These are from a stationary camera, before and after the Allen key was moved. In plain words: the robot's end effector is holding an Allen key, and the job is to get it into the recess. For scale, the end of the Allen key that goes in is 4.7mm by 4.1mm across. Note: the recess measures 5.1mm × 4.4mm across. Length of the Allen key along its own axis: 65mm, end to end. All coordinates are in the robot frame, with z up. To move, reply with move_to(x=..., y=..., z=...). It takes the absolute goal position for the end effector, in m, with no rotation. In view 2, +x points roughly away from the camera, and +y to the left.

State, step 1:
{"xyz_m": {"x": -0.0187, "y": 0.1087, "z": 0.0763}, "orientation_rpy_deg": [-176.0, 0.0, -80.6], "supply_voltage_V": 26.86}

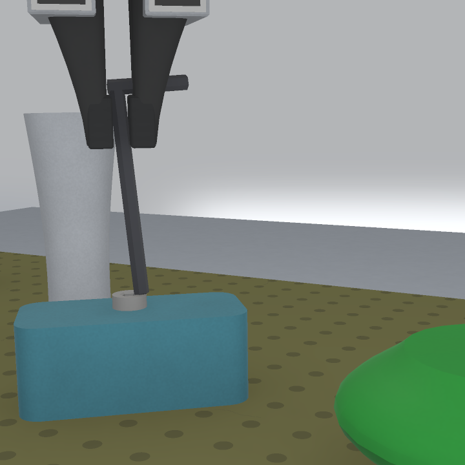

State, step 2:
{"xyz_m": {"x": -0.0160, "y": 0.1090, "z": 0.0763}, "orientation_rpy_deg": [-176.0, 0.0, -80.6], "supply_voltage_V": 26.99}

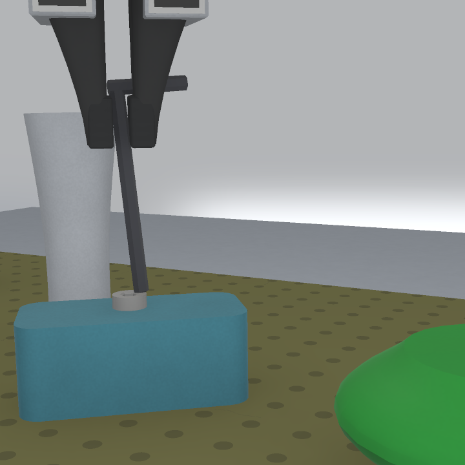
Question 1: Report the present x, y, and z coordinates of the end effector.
{"x": -0.0160, "y": 0.1090, "z": 0.0763}
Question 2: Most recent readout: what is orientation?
[-176.0, 0.0, -80.6]
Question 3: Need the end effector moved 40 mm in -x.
move_to(x=-0.0560, y=0.1090, z=0.0763)
